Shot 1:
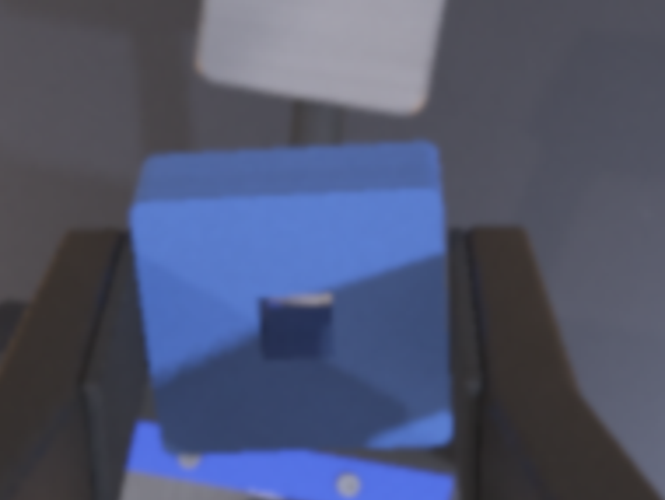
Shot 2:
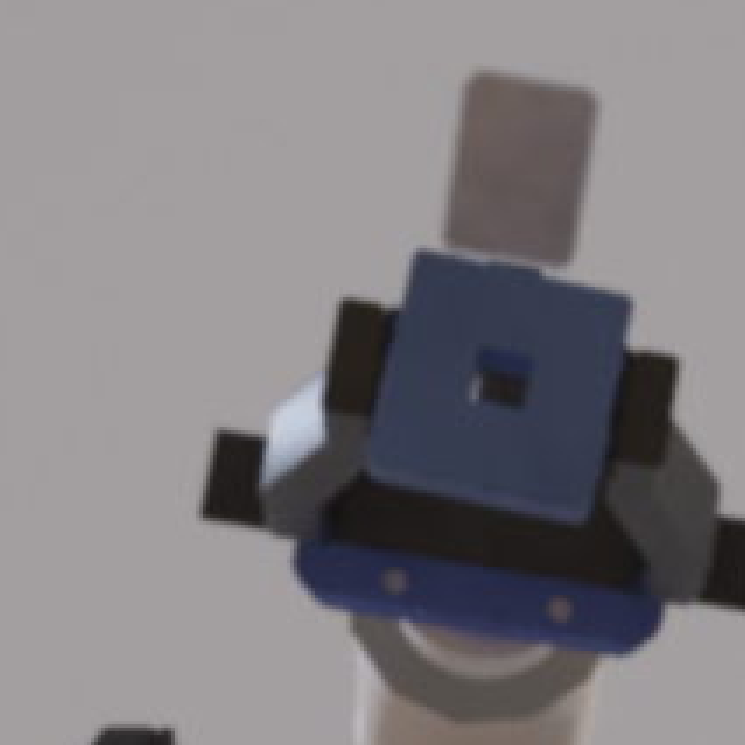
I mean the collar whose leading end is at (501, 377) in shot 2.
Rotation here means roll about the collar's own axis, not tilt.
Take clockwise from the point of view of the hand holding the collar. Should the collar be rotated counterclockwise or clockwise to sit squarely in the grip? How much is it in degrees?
clockwise, 3°
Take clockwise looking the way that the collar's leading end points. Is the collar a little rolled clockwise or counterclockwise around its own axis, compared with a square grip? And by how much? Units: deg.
counterclockwise, 3°
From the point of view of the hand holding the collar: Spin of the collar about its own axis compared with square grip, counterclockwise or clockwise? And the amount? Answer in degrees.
counterclockwise, 3°
